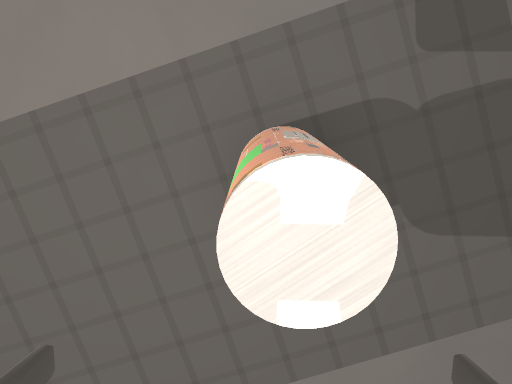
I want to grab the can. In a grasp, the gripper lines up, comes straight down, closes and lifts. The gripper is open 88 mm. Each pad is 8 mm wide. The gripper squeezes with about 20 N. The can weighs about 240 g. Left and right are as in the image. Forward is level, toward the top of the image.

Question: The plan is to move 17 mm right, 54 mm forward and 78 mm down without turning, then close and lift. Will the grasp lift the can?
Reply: No
